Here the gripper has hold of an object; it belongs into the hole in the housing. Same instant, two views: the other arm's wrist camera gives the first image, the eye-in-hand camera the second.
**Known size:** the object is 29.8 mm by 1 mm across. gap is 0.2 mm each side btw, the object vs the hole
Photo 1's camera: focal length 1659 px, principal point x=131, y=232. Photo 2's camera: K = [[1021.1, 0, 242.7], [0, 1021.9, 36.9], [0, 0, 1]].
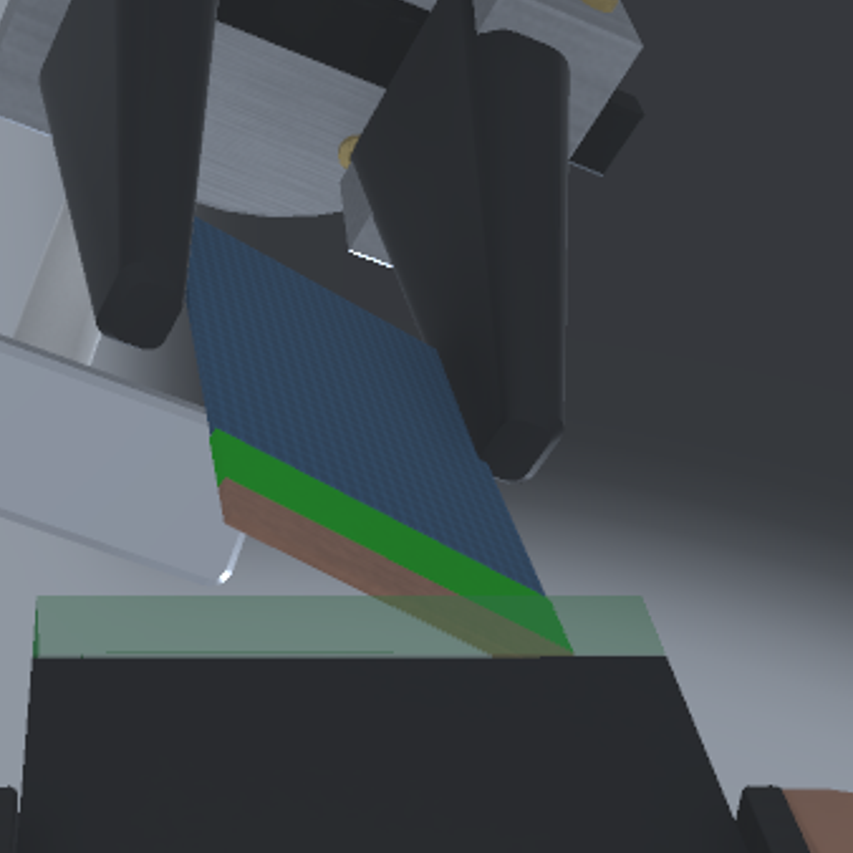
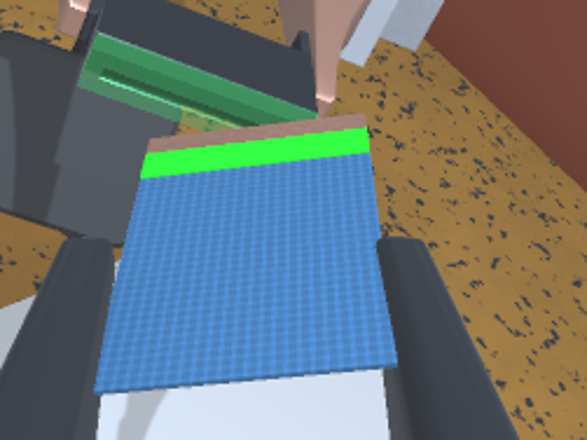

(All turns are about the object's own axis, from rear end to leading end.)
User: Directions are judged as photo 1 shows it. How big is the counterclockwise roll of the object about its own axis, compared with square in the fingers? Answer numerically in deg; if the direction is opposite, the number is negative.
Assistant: -9
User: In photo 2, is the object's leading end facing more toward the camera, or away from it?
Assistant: away
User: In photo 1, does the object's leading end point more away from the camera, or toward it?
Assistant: toward
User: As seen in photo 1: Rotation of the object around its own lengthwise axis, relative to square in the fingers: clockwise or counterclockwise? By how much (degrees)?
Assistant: clockwise, 9 degrees
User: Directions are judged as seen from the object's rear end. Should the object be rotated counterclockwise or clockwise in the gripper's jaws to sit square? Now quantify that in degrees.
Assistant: clockwise, 9 degrees
